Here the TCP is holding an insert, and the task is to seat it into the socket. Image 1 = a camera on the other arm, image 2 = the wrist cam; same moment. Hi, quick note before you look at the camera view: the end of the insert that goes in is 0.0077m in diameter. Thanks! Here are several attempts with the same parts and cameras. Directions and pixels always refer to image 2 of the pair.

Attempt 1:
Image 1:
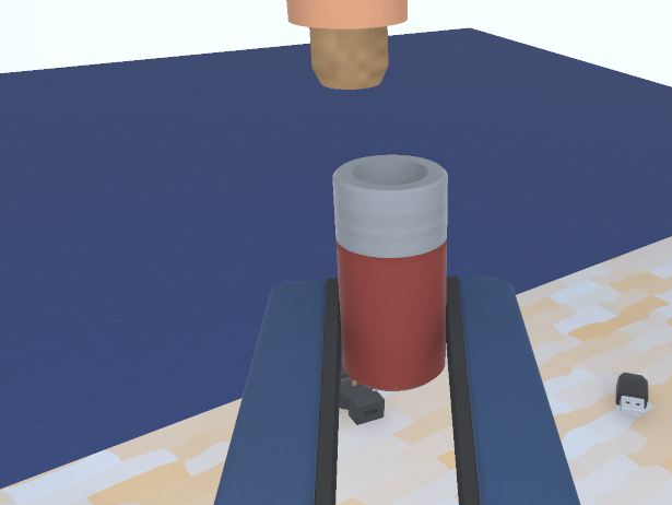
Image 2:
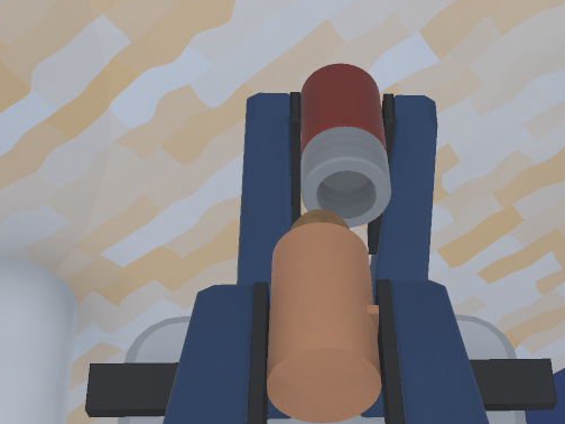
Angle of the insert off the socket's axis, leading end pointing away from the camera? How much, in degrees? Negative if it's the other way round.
+1.2

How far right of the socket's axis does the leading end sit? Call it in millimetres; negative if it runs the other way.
-3.7

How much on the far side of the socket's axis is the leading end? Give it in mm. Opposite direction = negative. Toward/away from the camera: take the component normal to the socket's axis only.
-2.0

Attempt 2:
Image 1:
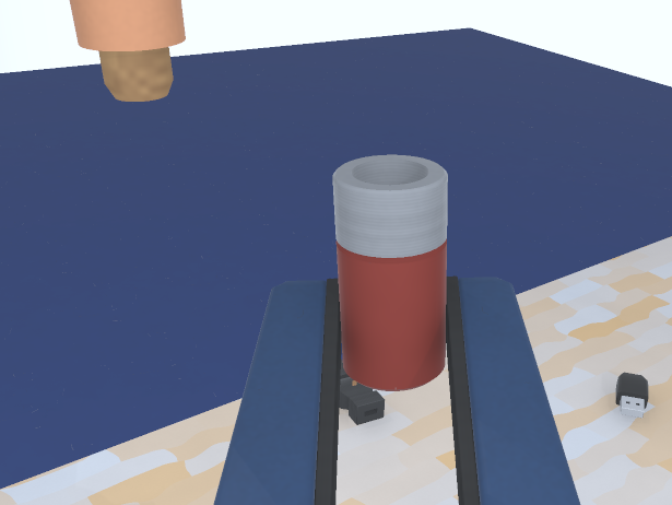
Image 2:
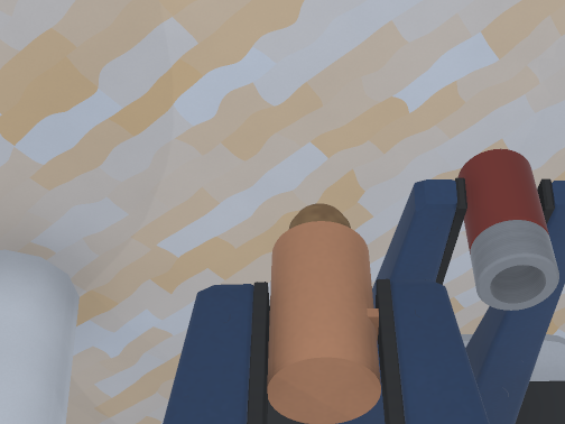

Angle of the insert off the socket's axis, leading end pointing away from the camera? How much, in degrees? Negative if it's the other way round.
0.0

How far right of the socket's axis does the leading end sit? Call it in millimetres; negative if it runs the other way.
-25.2

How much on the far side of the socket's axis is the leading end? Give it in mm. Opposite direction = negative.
-21.5

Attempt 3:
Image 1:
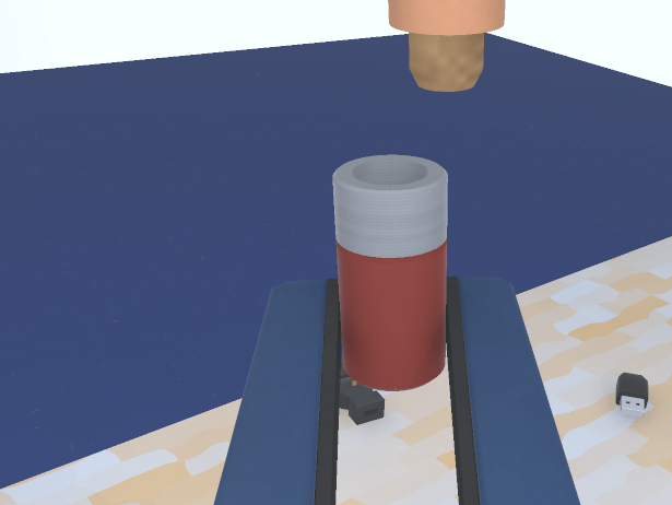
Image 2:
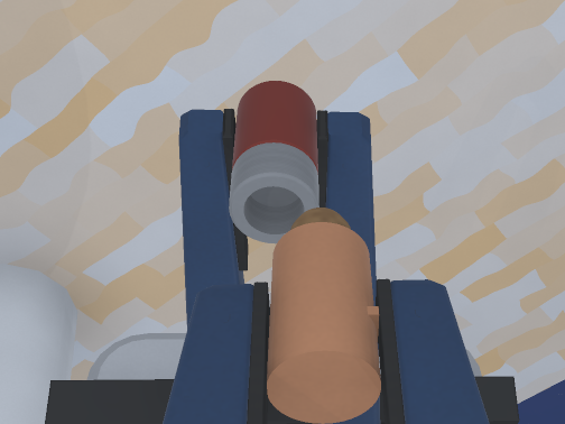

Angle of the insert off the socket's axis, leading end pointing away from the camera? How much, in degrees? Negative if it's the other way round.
-1.2

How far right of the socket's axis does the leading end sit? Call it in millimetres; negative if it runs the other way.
+6.0

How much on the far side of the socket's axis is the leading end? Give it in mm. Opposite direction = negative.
-4.1

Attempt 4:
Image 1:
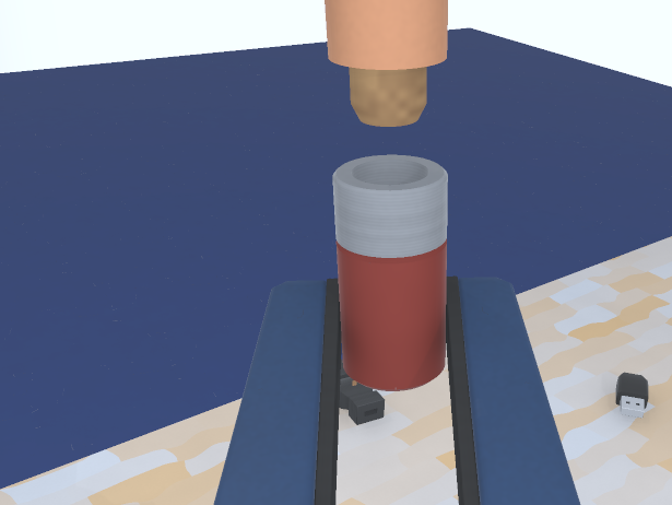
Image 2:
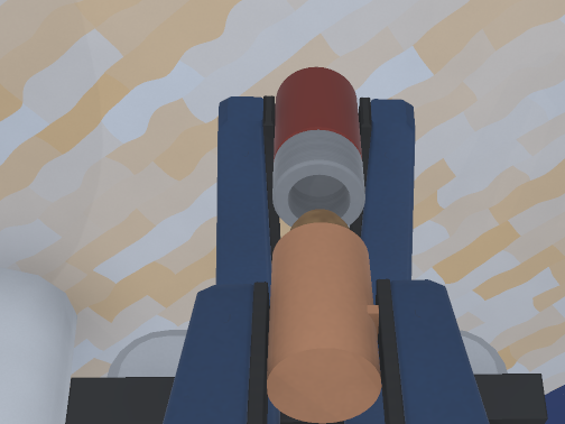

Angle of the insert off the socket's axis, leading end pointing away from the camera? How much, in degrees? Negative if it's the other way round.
0.0

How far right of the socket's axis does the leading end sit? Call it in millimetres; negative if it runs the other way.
0.0

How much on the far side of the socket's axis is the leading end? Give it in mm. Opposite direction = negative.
0.0
